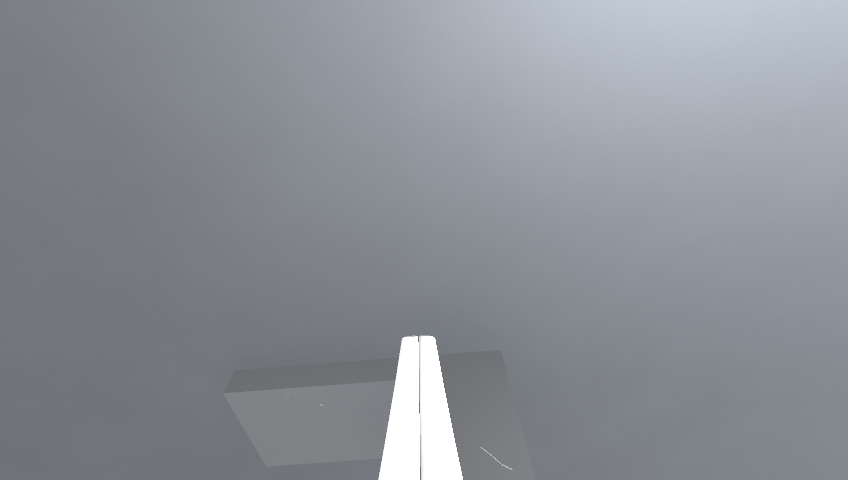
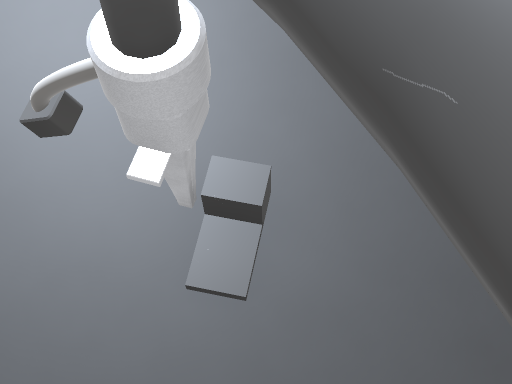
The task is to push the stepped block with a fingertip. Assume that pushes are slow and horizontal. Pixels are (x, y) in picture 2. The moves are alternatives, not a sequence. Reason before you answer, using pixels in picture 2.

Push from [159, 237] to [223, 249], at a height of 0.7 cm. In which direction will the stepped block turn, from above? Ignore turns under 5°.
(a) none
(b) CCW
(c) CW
Center of mass: [234, 210]
Looking along the push, its line passes 3.2 cm right of the center of mass.
Pushing on the right turns it counterclockwise.
Answer: b

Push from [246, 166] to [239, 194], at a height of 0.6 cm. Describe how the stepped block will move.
Center of mass: [234, 210]
Looking along the push, its line passes 0.1 cm right of the center of mass.
That leaves almost no lever to turn it.
Answer: It slides along with almost no turn.
